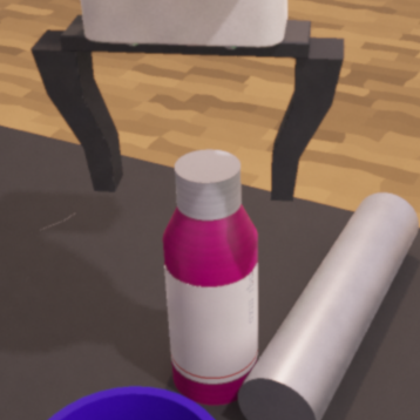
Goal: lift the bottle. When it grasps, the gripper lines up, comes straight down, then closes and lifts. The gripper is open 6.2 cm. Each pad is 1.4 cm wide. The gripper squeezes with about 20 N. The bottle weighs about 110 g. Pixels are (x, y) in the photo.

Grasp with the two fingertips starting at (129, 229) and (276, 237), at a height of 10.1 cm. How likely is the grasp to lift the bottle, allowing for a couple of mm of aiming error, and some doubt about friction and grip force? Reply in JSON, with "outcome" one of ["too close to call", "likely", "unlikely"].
{"outcome": "unlikely"}
